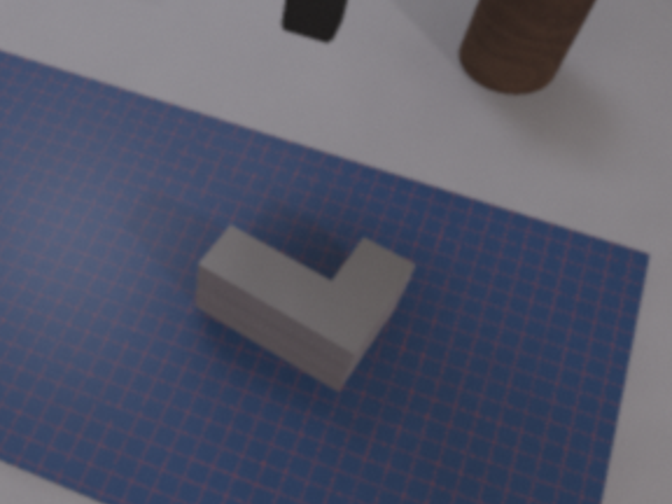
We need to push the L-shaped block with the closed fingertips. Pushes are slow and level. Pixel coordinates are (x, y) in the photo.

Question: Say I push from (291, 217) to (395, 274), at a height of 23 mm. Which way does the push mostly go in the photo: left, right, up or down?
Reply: right

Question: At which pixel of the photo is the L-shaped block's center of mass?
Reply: (306, 304)

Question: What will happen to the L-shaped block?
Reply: It slides, and turns clockwise by about 35° (seen from above).
